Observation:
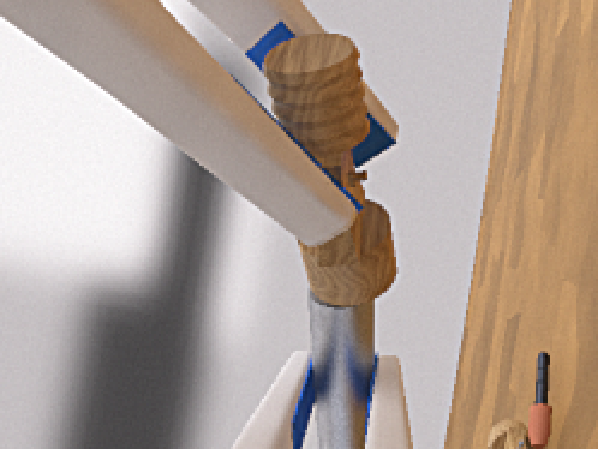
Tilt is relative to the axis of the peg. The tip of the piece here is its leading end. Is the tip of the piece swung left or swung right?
It's swung right.
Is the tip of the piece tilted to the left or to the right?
The tip is tilted to the right.
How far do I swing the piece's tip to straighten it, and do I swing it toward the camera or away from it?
14°, toward the camera
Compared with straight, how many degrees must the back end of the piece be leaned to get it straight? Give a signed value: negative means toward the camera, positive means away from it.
+14°
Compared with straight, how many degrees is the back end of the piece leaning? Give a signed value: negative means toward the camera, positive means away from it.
-14°
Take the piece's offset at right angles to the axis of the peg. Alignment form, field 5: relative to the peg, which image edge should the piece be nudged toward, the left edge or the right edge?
Left edge
